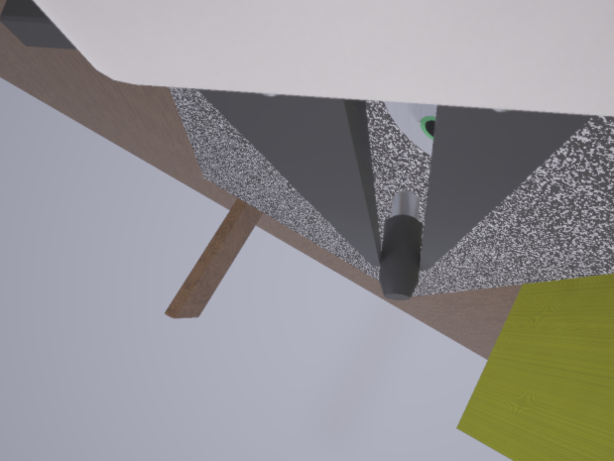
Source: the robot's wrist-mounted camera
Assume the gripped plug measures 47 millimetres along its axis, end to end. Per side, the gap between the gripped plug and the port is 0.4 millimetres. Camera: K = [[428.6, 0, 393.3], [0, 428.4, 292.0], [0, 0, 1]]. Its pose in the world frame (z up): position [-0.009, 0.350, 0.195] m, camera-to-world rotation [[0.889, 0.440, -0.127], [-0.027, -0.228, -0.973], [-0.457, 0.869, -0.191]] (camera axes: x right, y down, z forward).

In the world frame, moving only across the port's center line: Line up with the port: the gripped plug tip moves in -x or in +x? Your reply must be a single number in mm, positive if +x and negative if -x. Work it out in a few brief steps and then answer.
Move right ≈ -1.8 mm, along [0.98, -0.22, 0.00]
Move away from the camera ≈ -5.5 mm, along [-0.22, -0.98, 0.00]
x: -1.8 × 0.98 + -5.5 × -0.22 = -0.6 mm
Answer: -0.6
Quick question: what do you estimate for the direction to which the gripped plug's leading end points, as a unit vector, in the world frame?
[-0.37, -0.03, -0.93]
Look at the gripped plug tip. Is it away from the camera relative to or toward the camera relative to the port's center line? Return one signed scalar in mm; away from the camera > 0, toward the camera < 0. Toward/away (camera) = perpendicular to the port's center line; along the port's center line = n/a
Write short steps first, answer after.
Leading end at [406, 195], port at [437, 130]
Gap along the axis ≈ 31.7 mm
Pushed straight in, it lands at [437, 138]
Its miss has a component of 6.8 px away from the camera
Scale that way ≈ 1.23 px/mm
Offset = 6.8 / 1.23 = 5.5 mm
Answer: 5.5
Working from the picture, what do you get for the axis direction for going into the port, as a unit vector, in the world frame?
[0.00, 0.00, -1.00]
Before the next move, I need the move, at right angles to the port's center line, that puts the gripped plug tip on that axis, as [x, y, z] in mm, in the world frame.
[-0.5, 5.8, 0.0]
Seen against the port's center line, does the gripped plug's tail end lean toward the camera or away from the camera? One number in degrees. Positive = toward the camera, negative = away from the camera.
7
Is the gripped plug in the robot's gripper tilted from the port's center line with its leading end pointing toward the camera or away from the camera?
Away
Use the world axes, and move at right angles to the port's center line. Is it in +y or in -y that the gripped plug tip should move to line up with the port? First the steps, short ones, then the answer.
Move right ≈ -1.8 mm, along [0.98, -0.22, 0.00]
Move away from the camera ≈ -5.5 mm, along [-0.22, -0.98, 0.00]
y: -1.8 × -0.22 + -5.5 × -0.98 = 5.8 mm
Answer: +y
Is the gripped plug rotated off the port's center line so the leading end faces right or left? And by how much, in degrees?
21° left
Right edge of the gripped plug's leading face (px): [415, 197]
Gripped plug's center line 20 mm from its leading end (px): [402, 237]
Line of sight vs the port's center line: 58°
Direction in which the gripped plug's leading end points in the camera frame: [0.10, -0.96, 0.25]
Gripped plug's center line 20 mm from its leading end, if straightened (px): [386, 233]
